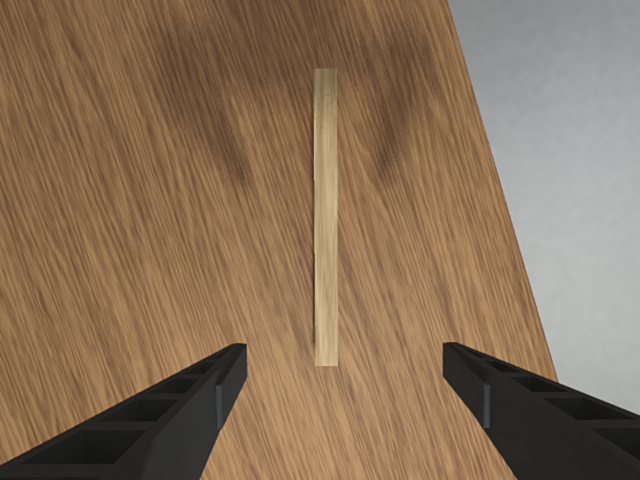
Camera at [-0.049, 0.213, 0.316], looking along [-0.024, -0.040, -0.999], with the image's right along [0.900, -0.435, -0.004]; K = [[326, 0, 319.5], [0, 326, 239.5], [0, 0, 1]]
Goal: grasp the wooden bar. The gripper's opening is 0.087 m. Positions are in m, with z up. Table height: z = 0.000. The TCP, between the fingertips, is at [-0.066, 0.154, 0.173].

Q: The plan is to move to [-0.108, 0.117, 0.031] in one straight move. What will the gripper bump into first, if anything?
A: Nothing

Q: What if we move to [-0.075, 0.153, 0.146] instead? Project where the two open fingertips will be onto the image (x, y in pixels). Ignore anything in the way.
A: [244, 348] and [408, 347]

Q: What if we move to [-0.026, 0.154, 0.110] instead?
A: [325, 292] and [462, 291]

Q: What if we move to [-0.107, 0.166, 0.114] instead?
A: [202, 332] and [340, 331]

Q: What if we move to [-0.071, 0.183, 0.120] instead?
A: [238, 285] and [381, 284]

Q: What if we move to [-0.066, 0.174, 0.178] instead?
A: [225, 324] and [426, 323]

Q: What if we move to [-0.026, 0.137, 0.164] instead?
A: [342, 349] and [526, 348]

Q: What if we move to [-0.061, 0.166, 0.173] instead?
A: [245, 332] and [441, 331]

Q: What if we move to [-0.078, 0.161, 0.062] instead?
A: [261, 300] and [371, 299]
